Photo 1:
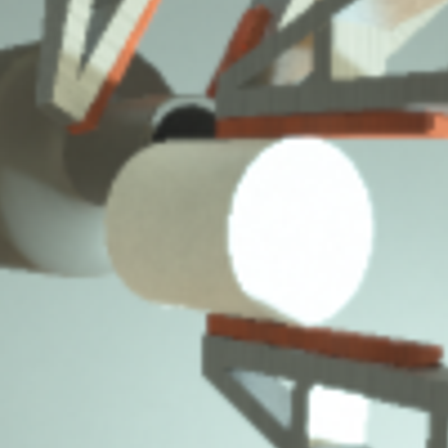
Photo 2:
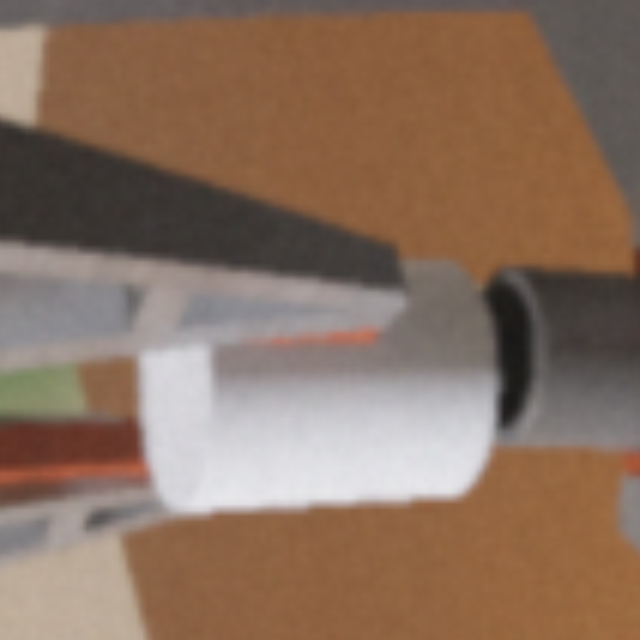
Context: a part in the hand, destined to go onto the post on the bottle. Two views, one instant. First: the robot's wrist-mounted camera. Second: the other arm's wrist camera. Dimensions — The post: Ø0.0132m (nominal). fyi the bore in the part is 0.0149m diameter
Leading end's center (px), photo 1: (172, 223)
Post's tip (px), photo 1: (192, 152)
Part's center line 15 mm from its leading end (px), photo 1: (259, 228)
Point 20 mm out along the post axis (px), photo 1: (305, 150)
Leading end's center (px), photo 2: (447, 377)
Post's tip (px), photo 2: (501, 355)
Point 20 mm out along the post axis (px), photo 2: (234, 348)
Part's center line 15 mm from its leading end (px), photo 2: (260, 382)
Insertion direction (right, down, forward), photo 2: [0.90, -0.05, 0.44]
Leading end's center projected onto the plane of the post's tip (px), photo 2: (454, 377)
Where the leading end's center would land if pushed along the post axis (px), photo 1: (169, 223)

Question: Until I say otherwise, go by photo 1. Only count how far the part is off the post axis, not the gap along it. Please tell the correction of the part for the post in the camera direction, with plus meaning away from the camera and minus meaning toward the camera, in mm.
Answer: +2.9 mm

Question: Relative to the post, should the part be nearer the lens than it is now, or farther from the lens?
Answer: Farther

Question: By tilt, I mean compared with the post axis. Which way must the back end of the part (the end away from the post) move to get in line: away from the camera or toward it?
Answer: Toward it

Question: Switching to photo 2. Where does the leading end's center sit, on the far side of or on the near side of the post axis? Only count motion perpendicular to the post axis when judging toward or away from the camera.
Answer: Far side

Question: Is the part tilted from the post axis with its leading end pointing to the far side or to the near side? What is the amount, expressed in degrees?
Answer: 2° to the far side
